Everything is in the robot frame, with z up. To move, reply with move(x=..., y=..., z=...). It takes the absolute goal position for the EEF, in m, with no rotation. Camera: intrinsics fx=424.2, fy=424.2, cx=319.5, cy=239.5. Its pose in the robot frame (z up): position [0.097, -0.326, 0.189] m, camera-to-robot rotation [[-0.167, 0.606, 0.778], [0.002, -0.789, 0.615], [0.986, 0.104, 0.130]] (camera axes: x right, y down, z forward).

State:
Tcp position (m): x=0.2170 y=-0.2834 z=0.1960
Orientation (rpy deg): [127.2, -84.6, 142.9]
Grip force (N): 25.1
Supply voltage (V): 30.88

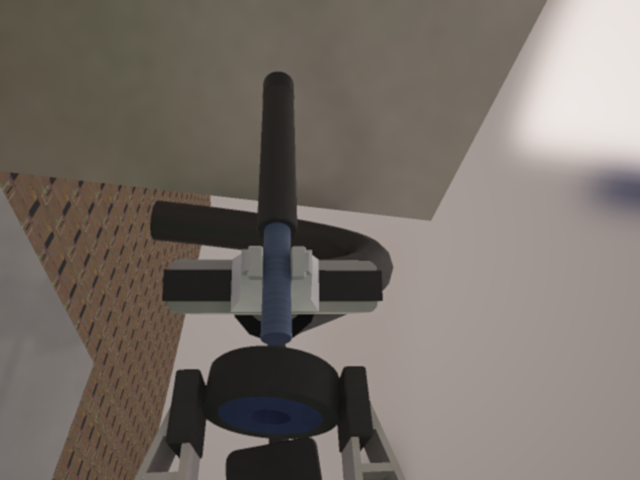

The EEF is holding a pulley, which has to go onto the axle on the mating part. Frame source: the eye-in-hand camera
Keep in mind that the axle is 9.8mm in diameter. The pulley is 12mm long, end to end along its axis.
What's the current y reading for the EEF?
-0.2834 m
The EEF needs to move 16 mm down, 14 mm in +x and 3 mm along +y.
move(x=0.2310, y=-0.2804, z=0.1800)
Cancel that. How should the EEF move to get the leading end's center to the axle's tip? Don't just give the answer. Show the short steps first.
Now at x=0.2170 y=-0.2834 z=0.1960
Move by x=0.0042 y=0.0130 z=-0.0002
x: 0.2170 + 0.0042 = 0.2212
y: -0.2834 + 0.0130 = -0.2704
z: 0.1960 - 0.0002 = 0.1958
Final answer: move(x=0.2212, y=-0.2704, z=0.1958)
